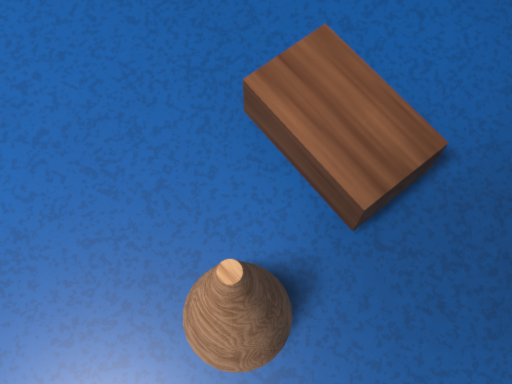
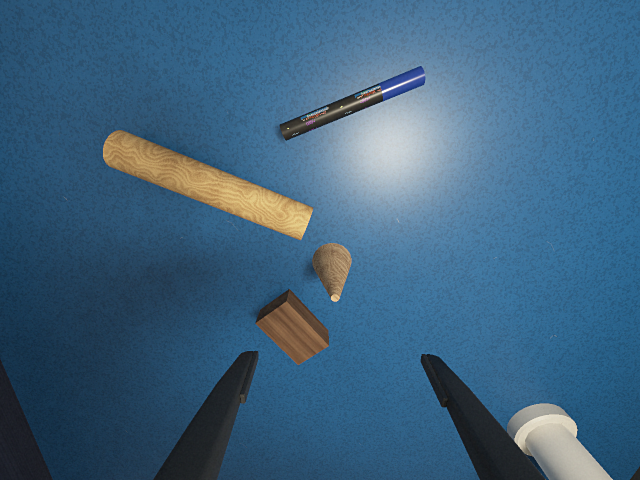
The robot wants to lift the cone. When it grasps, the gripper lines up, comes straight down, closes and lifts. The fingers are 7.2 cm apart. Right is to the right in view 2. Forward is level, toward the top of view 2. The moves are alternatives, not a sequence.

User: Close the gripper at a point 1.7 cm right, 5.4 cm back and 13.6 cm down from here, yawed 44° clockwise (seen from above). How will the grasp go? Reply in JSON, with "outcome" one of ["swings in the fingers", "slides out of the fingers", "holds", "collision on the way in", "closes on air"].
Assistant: {"outcome": "holds"}

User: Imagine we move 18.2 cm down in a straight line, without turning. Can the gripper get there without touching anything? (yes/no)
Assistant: no

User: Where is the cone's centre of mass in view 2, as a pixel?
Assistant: [332, 270]

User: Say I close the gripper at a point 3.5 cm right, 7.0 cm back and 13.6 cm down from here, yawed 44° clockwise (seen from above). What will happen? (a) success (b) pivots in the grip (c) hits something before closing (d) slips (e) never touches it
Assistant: c

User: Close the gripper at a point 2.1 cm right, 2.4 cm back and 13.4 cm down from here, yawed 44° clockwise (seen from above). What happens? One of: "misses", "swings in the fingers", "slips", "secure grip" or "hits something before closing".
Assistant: misses

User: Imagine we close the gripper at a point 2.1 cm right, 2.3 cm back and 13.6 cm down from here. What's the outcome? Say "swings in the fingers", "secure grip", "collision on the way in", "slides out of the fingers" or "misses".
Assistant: misses

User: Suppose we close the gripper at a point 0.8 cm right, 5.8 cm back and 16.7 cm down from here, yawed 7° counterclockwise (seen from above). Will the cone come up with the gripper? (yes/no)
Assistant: no

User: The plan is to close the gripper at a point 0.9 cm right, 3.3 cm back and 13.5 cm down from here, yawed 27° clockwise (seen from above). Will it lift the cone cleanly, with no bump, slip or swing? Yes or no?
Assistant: No

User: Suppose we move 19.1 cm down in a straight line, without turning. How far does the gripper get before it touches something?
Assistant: About 16.2 cm

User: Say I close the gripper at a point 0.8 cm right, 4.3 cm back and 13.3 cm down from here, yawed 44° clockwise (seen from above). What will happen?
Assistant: It's held firmly, and lifts cleanly.
